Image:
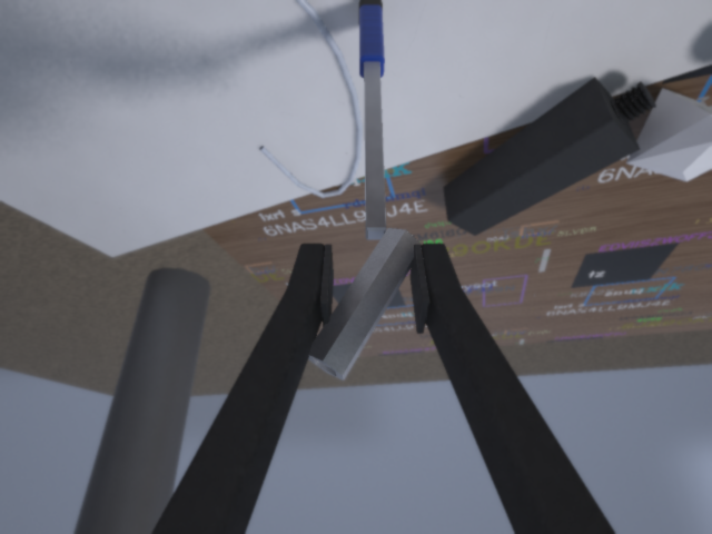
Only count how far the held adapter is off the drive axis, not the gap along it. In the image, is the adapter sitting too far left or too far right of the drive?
Right
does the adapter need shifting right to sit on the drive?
no
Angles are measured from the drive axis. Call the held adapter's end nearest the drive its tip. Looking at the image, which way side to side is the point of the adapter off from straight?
Right
